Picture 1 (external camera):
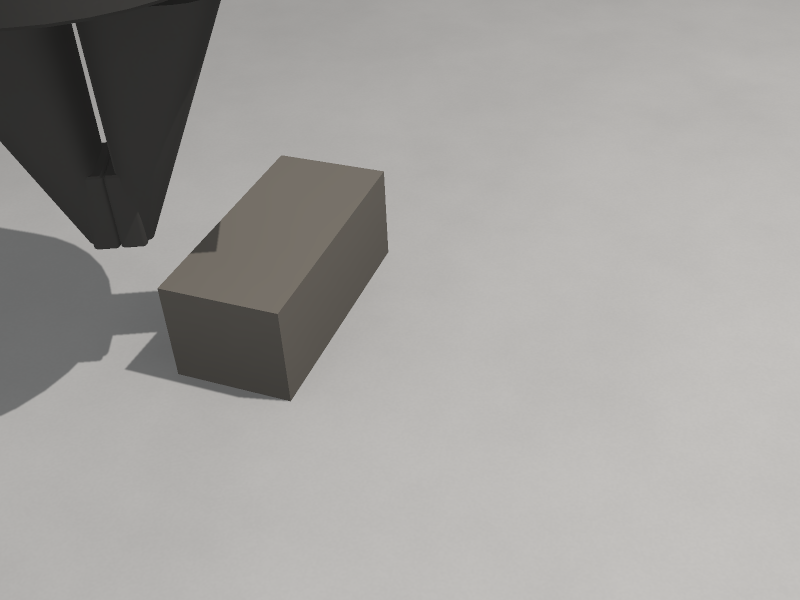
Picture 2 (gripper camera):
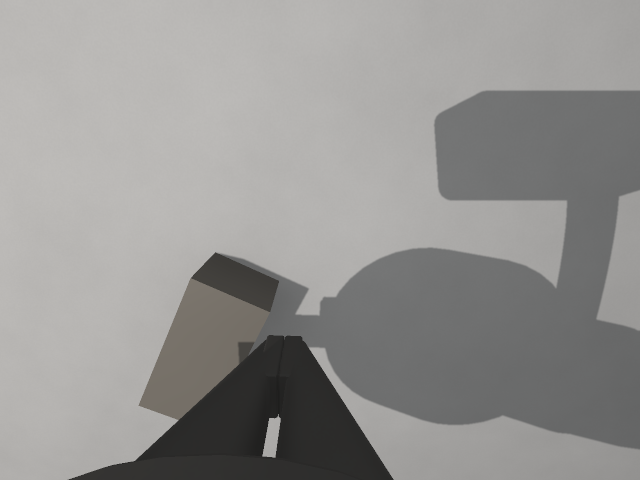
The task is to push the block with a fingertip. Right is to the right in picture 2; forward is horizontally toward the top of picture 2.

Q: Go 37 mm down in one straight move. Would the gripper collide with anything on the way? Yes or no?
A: Yes
